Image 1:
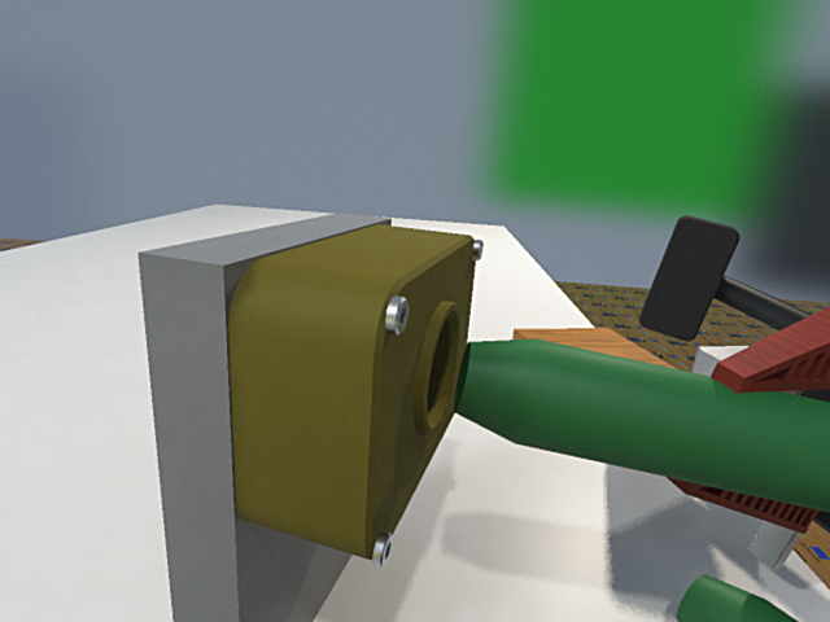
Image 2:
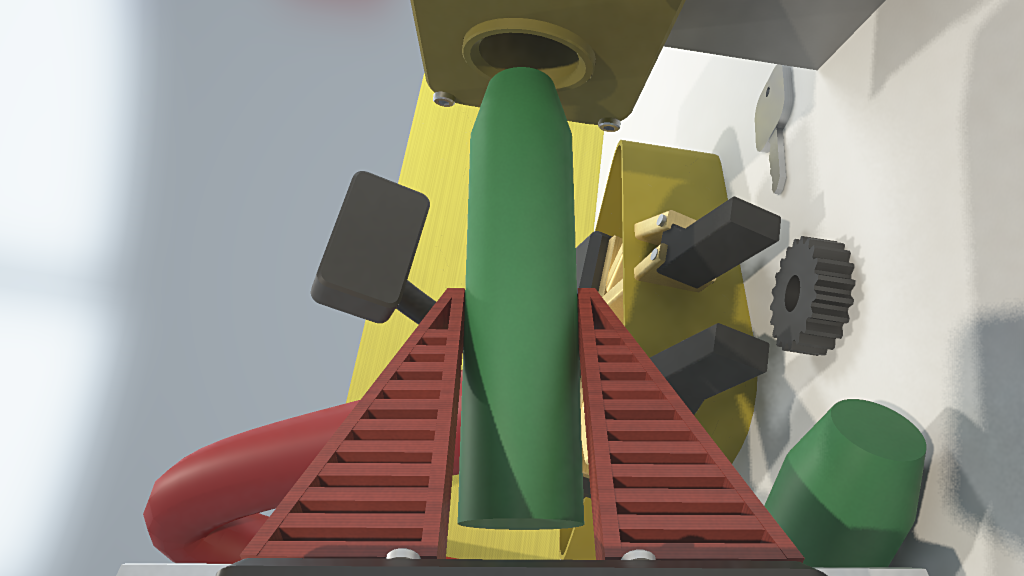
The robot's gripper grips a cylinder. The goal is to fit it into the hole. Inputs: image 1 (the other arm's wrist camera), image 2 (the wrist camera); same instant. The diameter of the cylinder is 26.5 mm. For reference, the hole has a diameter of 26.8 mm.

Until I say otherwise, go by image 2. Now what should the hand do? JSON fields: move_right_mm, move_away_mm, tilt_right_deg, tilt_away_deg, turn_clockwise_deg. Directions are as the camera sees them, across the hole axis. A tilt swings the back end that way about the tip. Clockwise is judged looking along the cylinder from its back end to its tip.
{"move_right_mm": 0.6, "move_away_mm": -4.1, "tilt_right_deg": -7, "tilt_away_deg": 14, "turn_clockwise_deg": 0}
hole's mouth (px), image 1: (444, 369)
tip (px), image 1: (462, 376)
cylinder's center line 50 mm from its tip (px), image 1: (658, 419)
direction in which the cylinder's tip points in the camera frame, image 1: [-0.98, -0.21, 0.01]
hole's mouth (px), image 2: (527, 63)
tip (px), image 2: (521, 89)
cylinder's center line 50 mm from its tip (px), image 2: (521, 258)
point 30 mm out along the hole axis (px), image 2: (510, 171)
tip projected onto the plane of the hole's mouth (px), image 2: (524, 70)
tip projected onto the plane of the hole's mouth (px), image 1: (440, 372)
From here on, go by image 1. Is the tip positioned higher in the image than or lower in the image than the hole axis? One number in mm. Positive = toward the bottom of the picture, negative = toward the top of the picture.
1
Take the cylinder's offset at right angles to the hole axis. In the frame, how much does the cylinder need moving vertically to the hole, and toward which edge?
1 mm, toward the top edge
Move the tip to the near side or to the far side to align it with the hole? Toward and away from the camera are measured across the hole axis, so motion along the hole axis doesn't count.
far side
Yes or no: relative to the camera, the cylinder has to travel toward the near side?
No
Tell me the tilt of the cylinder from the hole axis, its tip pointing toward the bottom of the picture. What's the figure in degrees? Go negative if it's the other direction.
-1
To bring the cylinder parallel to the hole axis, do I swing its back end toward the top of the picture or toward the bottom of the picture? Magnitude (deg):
up, 1 degree
